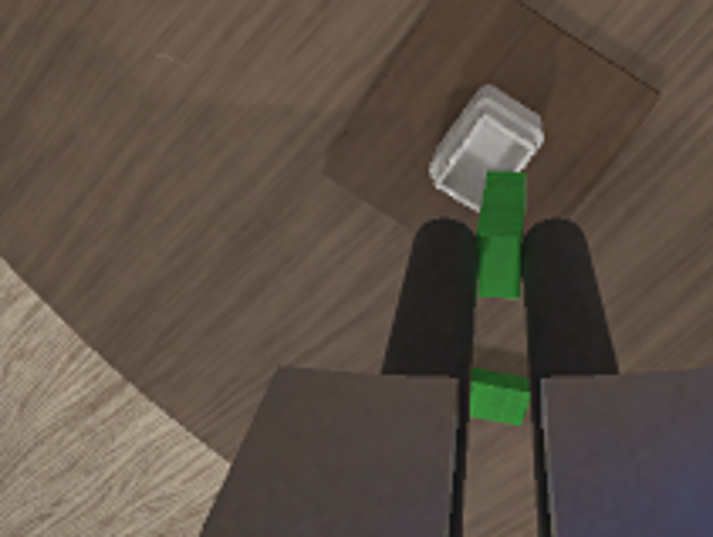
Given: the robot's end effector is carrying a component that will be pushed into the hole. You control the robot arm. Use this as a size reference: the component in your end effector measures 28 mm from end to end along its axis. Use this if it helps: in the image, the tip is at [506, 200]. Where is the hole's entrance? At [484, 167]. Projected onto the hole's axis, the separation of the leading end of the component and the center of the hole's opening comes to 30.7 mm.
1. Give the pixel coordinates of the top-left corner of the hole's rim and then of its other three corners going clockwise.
[485, 121], [530, 149], [484, 210], [440, 183]

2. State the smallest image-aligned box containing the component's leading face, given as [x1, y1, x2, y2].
[491, 172, 521, 227]

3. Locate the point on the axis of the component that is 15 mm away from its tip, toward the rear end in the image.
[502, 234]

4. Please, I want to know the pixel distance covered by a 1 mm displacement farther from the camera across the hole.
3.4

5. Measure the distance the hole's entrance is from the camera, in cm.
20.5 cm

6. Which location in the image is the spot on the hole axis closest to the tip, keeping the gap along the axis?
[480, 216]

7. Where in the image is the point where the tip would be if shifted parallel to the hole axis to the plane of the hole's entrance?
[507, 152]

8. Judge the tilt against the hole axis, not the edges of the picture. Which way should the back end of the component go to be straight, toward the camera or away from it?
Toward the camera, by 4°.

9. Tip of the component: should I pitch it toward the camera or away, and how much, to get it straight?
Away, 4°

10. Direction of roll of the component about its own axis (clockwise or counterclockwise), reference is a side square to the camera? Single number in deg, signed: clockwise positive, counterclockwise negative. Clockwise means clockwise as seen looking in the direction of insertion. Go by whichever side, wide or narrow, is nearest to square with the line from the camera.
-5

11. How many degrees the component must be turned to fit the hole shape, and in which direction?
34° clockwise

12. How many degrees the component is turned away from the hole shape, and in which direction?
34° counterclockwise

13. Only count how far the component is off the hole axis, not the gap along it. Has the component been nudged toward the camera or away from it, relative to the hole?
Toward it

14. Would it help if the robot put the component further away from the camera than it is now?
Yes

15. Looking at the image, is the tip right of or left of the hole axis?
Right

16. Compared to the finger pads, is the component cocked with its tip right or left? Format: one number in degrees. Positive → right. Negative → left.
3

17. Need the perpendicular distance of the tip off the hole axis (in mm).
7.2
